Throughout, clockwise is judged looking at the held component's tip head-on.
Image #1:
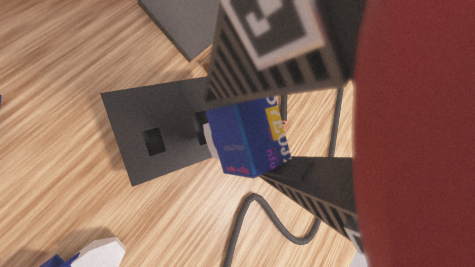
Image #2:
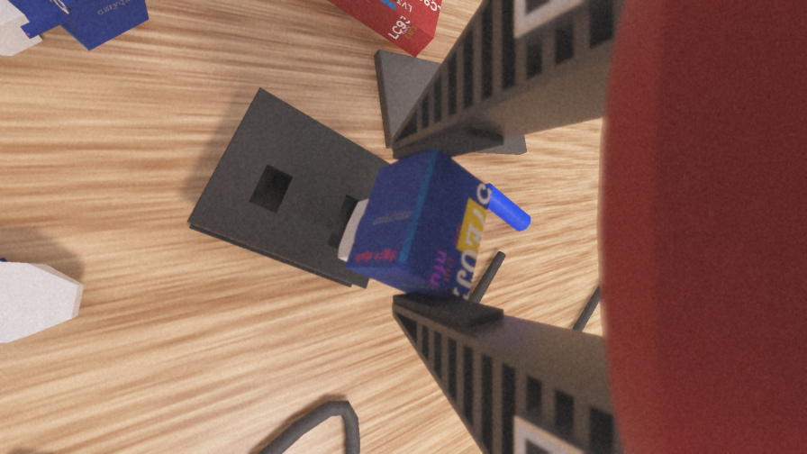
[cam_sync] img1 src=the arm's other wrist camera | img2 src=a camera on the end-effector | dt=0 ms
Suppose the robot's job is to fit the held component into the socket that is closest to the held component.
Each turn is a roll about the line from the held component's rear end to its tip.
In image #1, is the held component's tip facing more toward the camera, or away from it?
Away

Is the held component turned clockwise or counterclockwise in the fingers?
Counterclockwise
